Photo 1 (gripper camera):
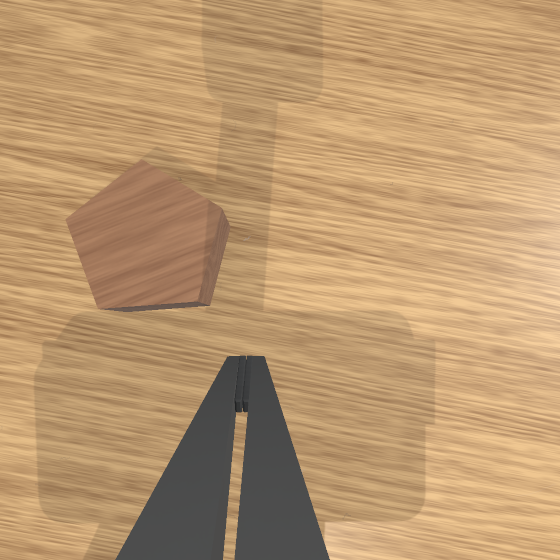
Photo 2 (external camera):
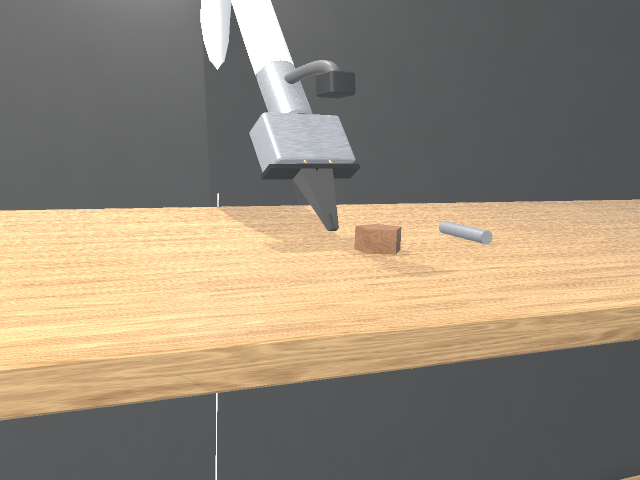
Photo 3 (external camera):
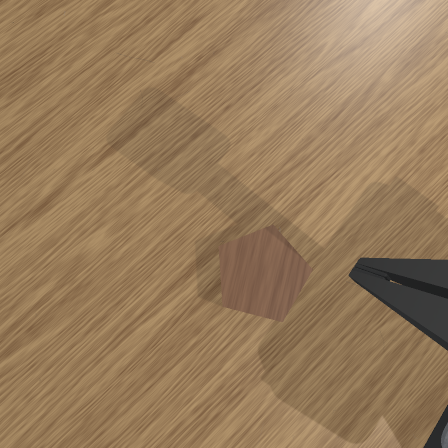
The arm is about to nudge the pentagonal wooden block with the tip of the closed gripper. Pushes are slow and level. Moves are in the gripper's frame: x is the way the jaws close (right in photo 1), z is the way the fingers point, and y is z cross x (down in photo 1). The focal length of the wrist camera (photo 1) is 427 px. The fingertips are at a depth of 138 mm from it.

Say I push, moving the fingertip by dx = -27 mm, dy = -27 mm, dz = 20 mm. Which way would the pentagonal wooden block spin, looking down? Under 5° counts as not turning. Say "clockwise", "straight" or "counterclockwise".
straight

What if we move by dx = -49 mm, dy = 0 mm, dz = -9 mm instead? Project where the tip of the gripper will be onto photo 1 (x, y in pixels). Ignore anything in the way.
(84, 380)

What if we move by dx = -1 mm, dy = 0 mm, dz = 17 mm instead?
(245, 330)

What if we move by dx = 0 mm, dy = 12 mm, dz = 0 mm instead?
(247, 387)
